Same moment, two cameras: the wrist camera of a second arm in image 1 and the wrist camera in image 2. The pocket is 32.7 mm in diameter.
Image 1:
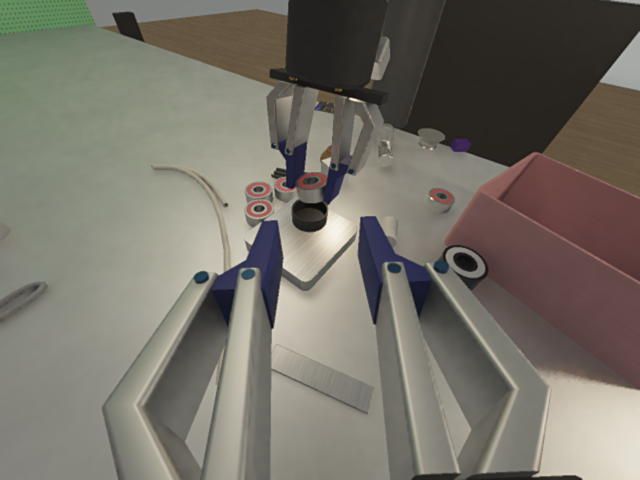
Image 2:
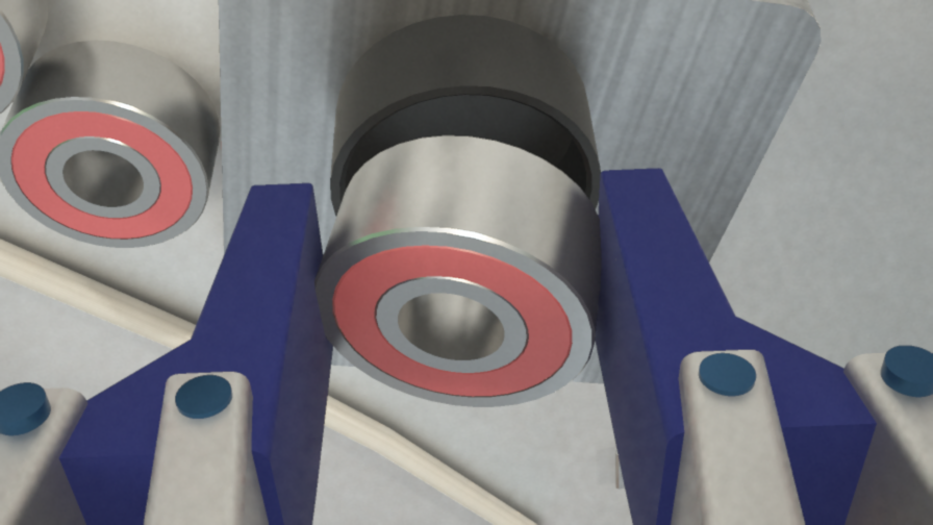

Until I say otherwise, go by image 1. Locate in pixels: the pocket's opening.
x=310, y=208
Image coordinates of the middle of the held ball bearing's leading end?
x=314, y=193
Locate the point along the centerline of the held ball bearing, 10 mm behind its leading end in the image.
x=312, y=184
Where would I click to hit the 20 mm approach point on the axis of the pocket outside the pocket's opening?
x=310, y=192
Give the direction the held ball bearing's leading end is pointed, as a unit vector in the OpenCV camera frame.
[0.12, 0.71, 0.70]
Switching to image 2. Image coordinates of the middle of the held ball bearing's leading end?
x=471, y=236
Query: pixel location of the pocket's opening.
x=466, y=194
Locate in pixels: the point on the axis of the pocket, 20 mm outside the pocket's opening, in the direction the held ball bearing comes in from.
x=471, y=308
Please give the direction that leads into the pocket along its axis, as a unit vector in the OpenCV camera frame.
[-0.03, -0.74, 0.67]
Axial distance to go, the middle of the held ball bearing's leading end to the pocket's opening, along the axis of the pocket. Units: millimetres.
15 mm
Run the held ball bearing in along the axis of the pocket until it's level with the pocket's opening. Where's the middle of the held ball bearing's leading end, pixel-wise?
x=466, y=154
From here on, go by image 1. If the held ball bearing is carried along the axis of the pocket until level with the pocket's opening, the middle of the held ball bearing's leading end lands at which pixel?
x=313, y=204
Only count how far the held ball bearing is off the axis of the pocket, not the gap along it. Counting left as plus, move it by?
3 mm
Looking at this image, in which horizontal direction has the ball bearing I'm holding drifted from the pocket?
To the right.
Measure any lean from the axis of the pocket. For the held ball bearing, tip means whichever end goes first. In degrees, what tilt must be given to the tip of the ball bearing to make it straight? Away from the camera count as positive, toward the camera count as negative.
+4°
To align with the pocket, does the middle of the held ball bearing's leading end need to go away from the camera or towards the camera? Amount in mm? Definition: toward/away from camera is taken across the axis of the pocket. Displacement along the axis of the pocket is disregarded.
towards, 6 mm
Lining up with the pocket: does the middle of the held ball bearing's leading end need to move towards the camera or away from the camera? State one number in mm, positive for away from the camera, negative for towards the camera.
-6
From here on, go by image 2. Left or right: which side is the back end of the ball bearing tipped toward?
Left
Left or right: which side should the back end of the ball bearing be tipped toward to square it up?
Right
